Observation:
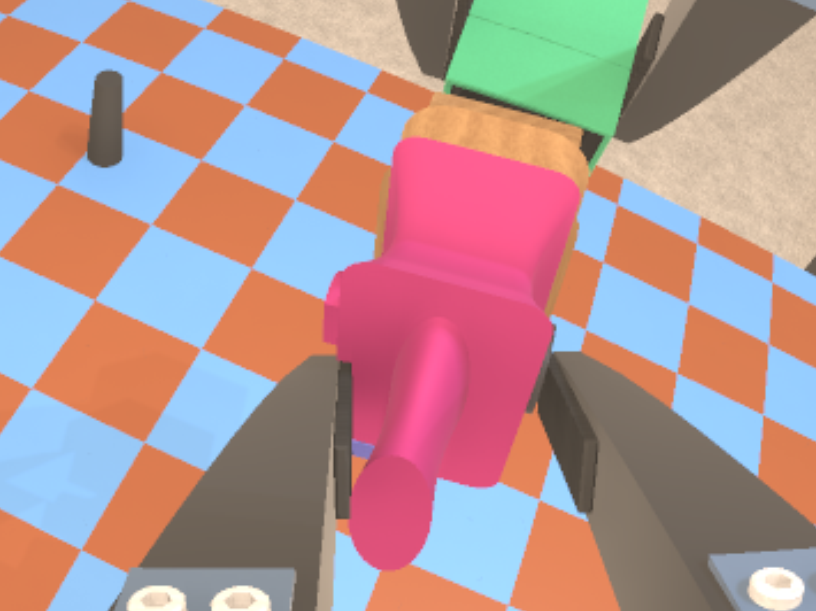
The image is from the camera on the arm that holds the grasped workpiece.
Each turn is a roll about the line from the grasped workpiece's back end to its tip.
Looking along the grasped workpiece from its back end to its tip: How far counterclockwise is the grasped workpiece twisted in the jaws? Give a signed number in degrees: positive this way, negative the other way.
-4
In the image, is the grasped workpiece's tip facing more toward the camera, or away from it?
away
